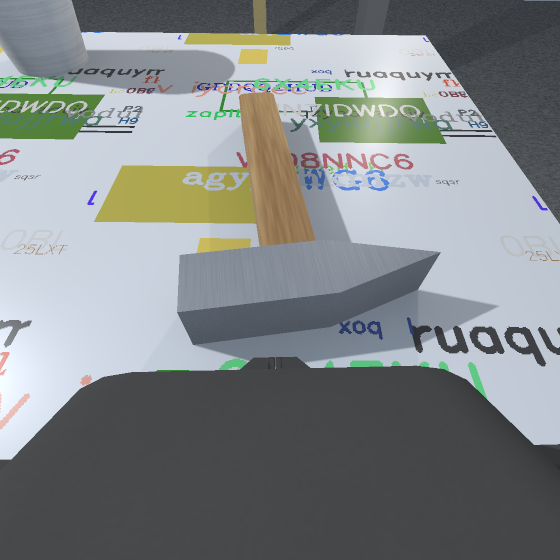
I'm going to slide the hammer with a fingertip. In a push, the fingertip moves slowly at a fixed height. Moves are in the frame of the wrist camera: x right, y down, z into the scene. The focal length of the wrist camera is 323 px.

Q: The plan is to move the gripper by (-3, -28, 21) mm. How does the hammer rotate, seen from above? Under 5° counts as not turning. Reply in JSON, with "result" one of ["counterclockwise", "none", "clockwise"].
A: {"result": "clockwise"}
